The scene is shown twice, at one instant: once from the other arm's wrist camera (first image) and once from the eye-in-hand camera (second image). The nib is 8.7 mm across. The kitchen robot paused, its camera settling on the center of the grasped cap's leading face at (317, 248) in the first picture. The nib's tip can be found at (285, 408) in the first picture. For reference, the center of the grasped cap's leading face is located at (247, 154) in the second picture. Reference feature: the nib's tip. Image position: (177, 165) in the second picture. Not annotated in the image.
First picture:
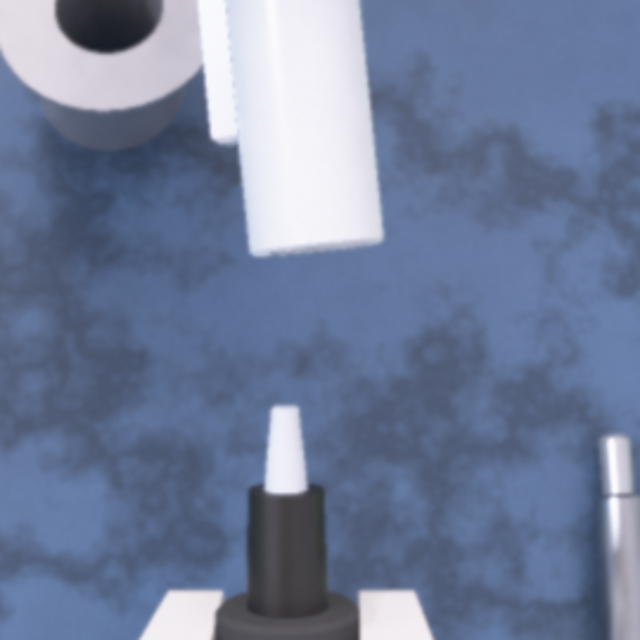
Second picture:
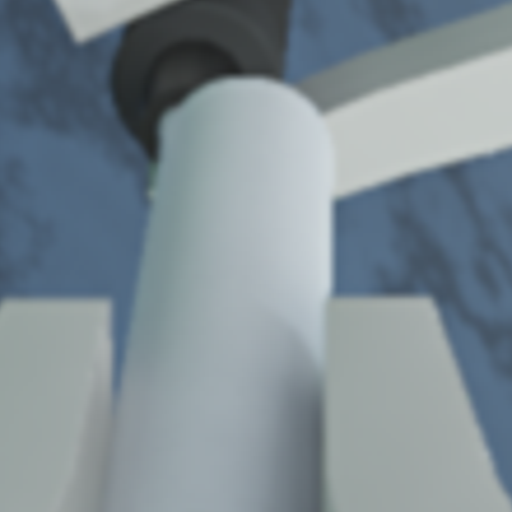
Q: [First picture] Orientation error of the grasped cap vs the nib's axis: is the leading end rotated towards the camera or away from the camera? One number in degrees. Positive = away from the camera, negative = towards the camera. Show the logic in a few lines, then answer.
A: If it were straight, the grasped cap would be seen about 90° from end-on
It's seen about 93° from end-on
Its tail end leans 93 - 90 = 3° away from the camera, so its leading end points towards the camera
So: -3

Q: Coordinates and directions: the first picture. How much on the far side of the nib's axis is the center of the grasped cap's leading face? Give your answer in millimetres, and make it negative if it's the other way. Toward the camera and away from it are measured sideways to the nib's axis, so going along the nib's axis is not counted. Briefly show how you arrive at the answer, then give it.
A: The first picture: leading end at (317, 248), nib at (285, 408)
The second picture: leading end at (247, 154), nib at (177, 165)
Let g be the gap along the axis, d the offset away from the first picture's camera, and s the offset to the right in the first picture
s ≈ 3.1 mm
In the first picture it looks 14.7 mm out along the axis: 0.99 g + 0.13 d = 14.7
In the second picture it looks 4.7 mm across the axis (right is positive): -0.78 d - 0.63 s = 4.7
Solving: g = 16.0 mm, d = -8.5 mm
So: -8.5

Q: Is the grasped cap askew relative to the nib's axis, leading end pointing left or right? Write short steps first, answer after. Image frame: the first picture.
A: Leading end at (317, 248)
20 mm back along its center line: (295, 38)
If it were straight, that would be at (317, 35)
The difference has a component of 21.6 px left
At about 10.96 px/mm, that's 21.6 / 10.96 = 2.0 mm
Its tail end leans asin(2.0 / 20) = 6° that way, so its leading end points right
So: right

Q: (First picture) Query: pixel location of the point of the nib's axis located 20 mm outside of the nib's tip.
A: (284, 209)

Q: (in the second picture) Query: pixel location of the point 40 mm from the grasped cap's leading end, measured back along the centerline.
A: (217, 458)

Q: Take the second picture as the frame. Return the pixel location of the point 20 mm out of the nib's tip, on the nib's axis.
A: (156, 258)

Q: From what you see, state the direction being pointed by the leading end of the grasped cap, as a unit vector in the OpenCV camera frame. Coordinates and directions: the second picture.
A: [0.01, -0.49, 0.87]

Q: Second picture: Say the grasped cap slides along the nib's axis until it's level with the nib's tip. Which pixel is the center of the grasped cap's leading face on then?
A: (256, 87)

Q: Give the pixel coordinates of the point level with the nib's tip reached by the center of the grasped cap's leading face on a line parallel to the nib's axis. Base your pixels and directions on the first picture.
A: (317, 419)

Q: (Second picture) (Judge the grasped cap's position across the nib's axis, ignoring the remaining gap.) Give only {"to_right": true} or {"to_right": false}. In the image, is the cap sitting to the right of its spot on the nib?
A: {"to_right": true}

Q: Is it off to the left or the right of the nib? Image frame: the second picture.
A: right
